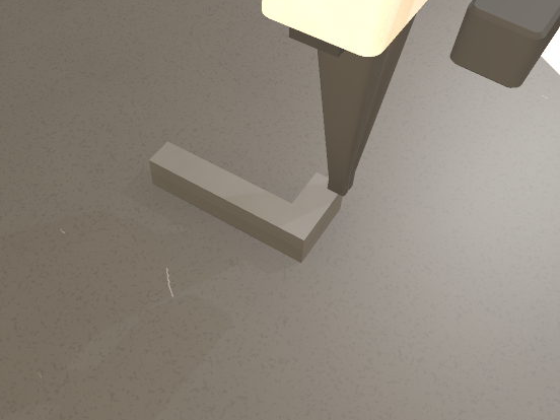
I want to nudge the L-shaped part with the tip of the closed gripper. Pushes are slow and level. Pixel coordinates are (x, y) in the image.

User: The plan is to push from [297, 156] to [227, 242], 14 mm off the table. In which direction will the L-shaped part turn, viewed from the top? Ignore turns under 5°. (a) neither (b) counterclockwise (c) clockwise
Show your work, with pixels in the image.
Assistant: In the image, it goes mostly down.
The center of mass is at [249, 201]. Projected to the push's height, it's at [249, 196].
The push's line passes right of the center of mass.
Pushing down, right of the center of mass, turns it clockwise.
Answer: c
